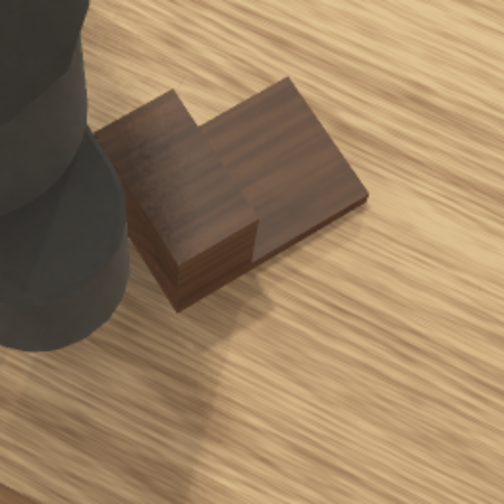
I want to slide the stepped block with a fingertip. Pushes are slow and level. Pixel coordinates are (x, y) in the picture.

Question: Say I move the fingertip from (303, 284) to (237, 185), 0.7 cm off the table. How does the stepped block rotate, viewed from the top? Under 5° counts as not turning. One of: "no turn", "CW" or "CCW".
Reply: CCW
